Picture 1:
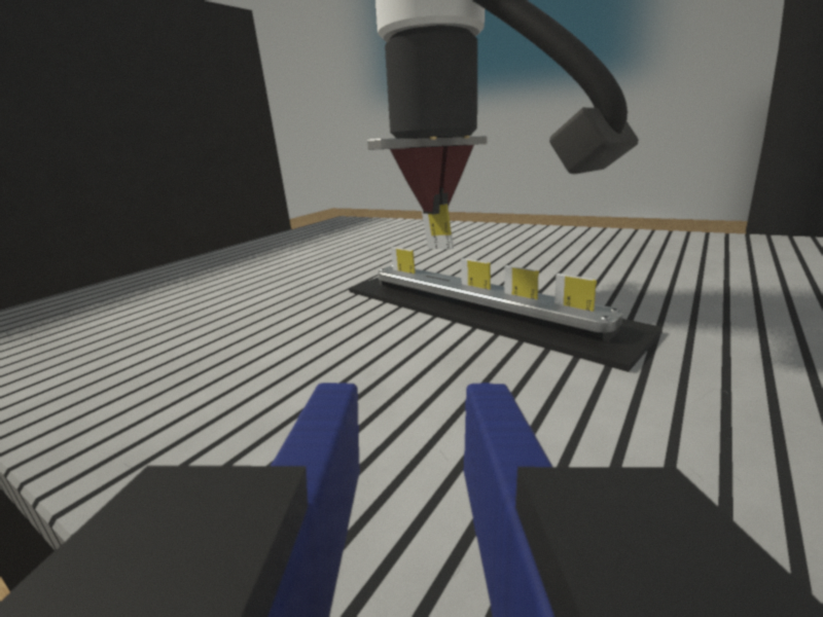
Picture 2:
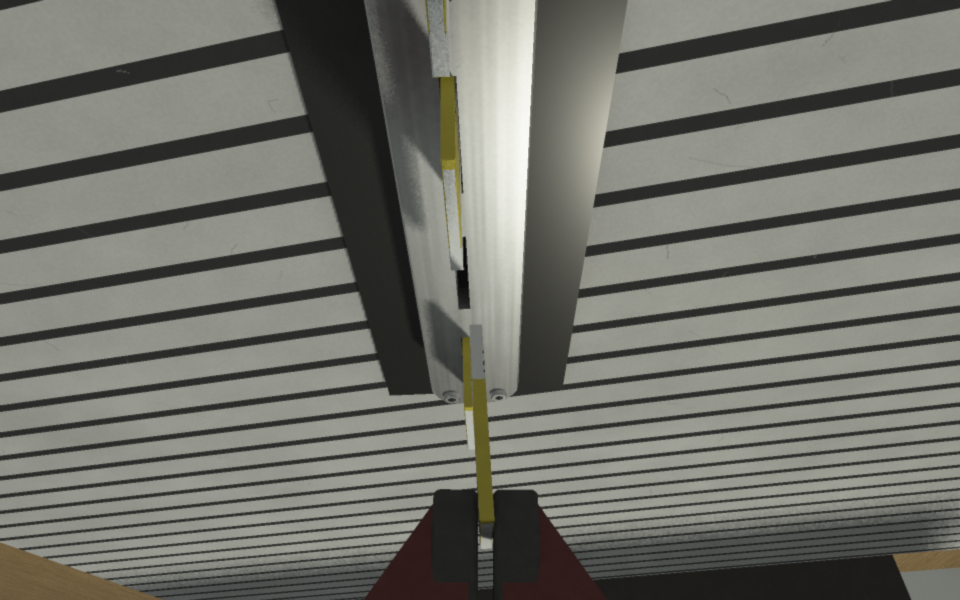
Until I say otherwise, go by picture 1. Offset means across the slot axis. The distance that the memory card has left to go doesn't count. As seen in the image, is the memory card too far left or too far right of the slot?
Too far right
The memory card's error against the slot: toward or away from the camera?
Toward
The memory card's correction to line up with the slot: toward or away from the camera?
Away
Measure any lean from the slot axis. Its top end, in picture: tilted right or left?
left
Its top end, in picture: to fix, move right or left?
right
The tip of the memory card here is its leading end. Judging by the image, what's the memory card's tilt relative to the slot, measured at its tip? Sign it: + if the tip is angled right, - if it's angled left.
5.6°
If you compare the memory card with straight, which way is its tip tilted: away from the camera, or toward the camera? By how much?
Toward the camera, 3.6 degrees
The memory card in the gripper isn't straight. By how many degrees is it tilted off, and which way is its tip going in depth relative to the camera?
3.6°, tip toward the camera
